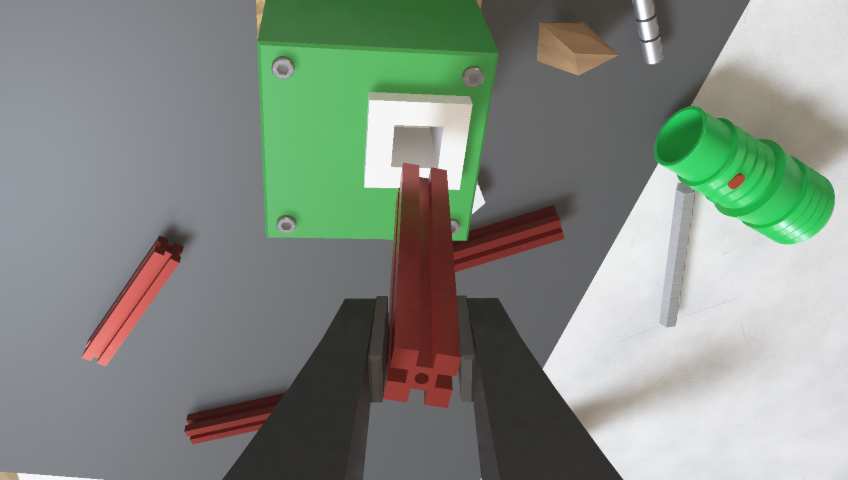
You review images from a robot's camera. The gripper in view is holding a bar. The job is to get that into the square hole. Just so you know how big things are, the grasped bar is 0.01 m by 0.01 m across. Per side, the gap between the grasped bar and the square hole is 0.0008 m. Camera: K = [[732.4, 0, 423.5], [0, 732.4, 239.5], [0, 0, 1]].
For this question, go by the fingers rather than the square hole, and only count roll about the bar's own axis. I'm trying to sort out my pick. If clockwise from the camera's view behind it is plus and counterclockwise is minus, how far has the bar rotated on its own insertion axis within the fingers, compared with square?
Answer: 11°
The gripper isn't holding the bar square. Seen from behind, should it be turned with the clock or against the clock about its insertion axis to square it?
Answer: It should be turned against the clock.
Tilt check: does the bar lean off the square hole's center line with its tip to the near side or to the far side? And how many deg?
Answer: Far side, 9°
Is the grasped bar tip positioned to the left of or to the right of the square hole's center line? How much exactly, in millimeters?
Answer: Left, 1 mm
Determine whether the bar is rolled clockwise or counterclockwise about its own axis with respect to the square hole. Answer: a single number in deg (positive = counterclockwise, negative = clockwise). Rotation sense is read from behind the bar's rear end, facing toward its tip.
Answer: -6
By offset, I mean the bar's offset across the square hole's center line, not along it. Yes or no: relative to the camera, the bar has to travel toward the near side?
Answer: Yes
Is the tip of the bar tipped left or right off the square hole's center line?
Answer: Right
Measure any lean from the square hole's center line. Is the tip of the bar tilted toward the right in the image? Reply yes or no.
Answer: yes
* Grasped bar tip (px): (421, 186)
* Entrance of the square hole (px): (416, 147)
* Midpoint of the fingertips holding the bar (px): (421, 315)
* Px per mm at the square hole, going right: 4.2
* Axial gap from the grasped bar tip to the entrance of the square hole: 13 mm
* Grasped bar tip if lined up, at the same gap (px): (422, 177)
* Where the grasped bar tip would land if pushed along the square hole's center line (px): (415, 155)
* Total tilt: 10°
